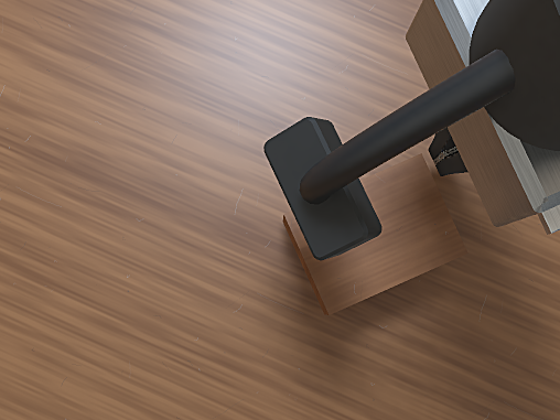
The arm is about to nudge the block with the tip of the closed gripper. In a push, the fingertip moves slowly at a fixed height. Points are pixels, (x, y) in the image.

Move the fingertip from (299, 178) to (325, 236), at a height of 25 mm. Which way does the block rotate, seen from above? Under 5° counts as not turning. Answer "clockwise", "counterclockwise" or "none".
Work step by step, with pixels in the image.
In the image, it goes mostly down.
The center of mass is at (371, 236).
The push's line passes left of the center of mass.
Pushing down, left of the center of mass, turns it counterclockwise.
Answer: counterclockwise
